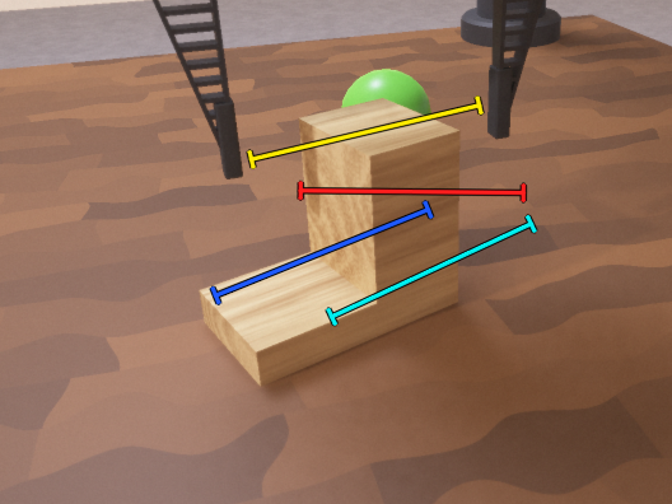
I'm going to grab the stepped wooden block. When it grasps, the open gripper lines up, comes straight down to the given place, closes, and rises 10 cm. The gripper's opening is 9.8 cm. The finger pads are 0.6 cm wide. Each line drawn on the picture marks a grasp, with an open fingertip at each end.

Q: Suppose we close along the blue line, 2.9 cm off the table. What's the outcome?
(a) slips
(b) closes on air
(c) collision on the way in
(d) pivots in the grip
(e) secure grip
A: e
